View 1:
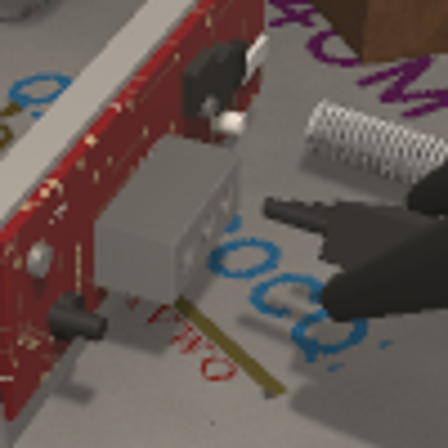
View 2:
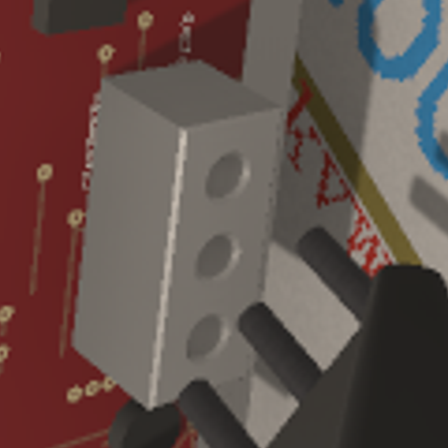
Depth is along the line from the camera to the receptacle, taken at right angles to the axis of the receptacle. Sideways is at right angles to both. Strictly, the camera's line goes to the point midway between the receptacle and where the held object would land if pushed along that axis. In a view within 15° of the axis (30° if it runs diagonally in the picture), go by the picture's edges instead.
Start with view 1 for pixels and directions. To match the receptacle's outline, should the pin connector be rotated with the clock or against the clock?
against
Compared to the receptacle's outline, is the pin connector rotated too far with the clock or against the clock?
with
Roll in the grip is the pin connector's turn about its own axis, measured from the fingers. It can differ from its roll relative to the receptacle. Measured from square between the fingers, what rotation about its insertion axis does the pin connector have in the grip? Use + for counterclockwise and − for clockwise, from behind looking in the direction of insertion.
-32°
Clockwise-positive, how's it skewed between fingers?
+32°
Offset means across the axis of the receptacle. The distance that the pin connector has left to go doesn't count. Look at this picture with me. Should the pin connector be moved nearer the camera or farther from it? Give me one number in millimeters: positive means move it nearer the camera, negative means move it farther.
-2.2 mm
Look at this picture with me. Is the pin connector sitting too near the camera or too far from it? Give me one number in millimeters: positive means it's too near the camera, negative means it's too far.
+2.2 mm
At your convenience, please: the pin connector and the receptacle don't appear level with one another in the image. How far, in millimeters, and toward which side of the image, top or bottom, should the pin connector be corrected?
Toward the bottom, 6.0 mm
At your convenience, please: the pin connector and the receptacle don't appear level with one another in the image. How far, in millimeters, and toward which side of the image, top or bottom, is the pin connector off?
Toward the top, 6.0 mm
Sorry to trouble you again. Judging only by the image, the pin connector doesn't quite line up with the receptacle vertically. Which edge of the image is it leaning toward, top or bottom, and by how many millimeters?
Top, 6.0 mm
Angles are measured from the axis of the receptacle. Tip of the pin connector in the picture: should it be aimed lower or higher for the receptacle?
lower
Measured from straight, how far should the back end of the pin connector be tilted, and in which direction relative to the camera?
11°, away from the camera
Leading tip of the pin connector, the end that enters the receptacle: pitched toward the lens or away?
Away
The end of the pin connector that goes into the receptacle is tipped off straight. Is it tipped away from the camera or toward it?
away
